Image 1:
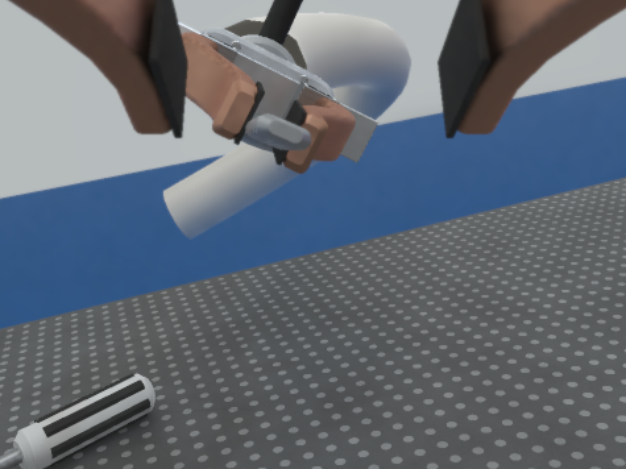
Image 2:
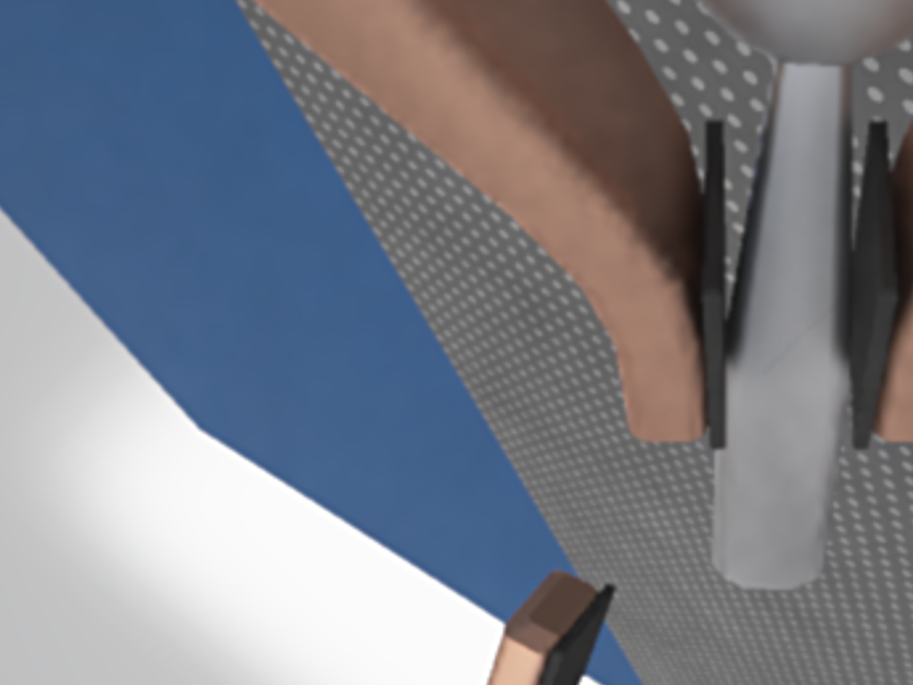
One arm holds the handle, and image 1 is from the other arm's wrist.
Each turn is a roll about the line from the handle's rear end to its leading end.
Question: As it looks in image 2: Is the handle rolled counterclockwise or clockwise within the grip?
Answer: Clockwise
